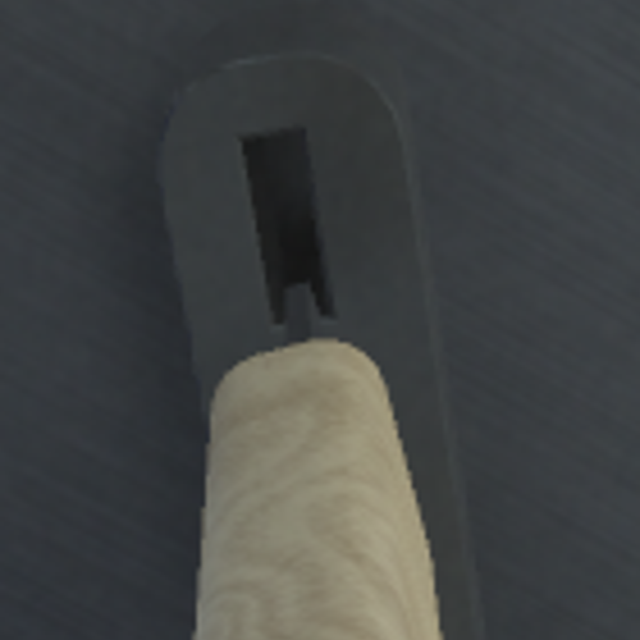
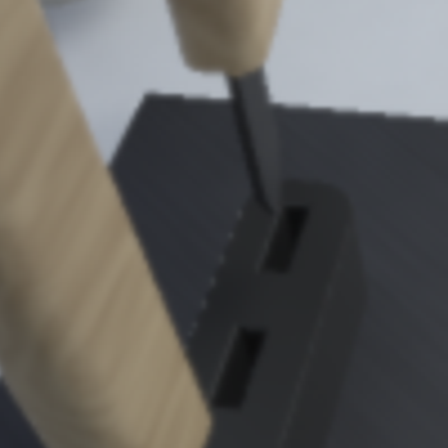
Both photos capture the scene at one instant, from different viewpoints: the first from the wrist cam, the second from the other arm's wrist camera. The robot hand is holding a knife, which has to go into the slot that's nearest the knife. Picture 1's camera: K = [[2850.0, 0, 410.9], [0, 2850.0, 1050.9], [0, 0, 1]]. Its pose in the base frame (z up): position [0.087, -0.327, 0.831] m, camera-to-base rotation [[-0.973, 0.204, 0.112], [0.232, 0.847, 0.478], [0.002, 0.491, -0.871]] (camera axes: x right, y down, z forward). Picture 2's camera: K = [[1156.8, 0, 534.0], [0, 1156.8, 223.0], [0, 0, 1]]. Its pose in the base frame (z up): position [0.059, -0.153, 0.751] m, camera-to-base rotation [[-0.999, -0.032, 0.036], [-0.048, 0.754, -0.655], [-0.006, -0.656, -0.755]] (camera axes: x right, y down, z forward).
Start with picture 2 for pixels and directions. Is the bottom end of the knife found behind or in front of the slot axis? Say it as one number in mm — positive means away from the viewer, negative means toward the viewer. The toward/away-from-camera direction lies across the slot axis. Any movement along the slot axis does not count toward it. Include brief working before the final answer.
Picture 2: leading end at (275, 204), slot at (284, 236)
Picture 1: leading end at (317, 331), slot at (285, 231)
Let g be the gap along the axis, d the offset away from picture 2's camera, and s the offset to the right in picture 2
s ≈ -0.2 mm
In picture 2 it looks 5.2 mm out along the axis: 0.67 g + 0.74 d = 5.2
In picture 1 it looks 6.8 mm out along the axis: 0.23 g - 0.69 d - 0.69 s = 6.8
Solving: g = 13.5 mm, d = -5.2 mm
=> -5.2

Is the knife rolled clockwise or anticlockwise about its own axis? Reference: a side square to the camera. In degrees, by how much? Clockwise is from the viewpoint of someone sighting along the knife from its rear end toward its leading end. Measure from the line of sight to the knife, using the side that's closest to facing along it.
Clockwise, 19 degrees

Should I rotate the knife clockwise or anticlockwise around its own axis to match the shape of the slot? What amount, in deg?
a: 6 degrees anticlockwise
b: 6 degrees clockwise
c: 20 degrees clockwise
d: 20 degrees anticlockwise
b

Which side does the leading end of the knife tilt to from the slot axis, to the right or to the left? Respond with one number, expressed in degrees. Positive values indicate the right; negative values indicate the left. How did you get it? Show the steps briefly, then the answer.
Leading end at (275, 204)
30 mm back along its center line: (243, 61)
If it were straight, that would be at (236, 58)
The difference has a component of 5.1 px to the right
At about 7.47 px/mm, that's 5.1 / 7.47 = 0.7 mm
Its rear end leans asin(0.7 / 30) = 1° that way, so its leading end points to the left
=> -1
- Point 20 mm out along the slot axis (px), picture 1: (275, 297)
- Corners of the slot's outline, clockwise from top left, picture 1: (240, 141), (299, 132), (329, 318), (272, 326)
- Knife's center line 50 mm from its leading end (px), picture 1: (325, 565)
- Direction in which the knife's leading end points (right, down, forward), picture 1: [-0.04, -0.50, 0.86]
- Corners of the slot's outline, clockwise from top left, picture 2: (283, 203), (309, 205), (286, 271), (258, 268)
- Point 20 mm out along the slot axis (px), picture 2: (262, 152)
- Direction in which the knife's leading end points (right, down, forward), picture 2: [-0.03, 0.64, 0.77]
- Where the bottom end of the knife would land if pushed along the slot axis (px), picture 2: (289, 258)
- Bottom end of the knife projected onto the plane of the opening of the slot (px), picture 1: (322, 285)
